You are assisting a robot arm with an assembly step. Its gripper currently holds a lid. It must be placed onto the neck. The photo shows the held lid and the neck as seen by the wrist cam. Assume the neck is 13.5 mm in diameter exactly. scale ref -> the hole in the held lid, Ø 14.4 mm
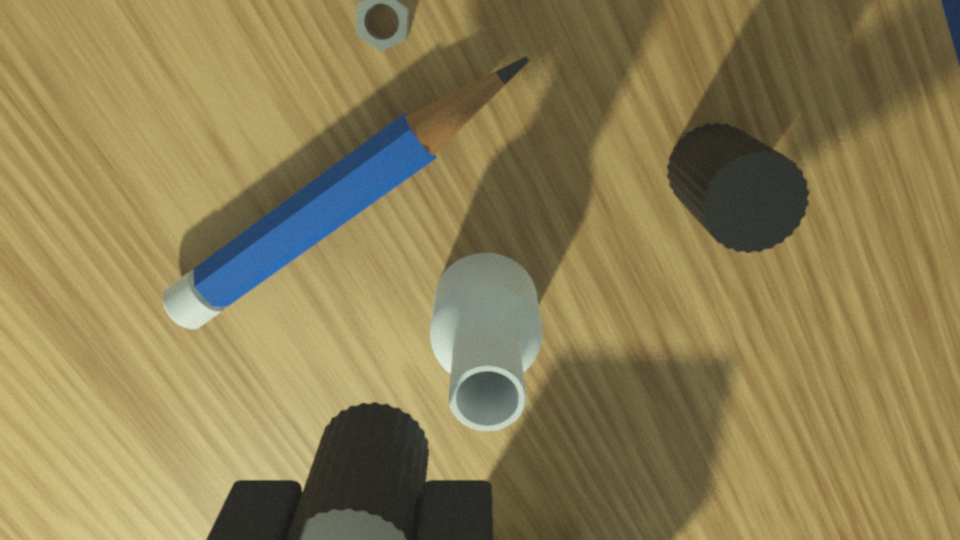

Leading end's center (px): (375, 448)
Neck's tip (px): (487, 398)
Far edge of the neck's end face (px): (482, 431)
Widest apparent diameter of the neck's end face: 77 px
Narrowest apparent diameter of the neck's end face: 66 px
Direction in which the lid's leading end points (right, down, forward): [0.00, -0.37, 0.93]
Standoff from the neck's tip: 4 mm
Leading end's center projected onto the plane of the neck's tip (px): (377, 436)
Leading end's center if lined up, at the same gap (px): (487, 410)

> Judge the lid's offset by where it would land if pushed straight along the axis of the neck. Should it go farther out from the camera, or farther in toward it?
Farther in toward the camera, 10 mm.

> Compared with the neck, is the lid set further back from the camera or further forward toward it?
Further back

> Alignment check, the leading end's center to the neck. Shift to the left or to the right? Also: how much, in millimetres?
18 mm right

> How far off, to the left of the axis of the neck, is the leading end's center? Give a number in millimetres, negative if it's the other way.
18
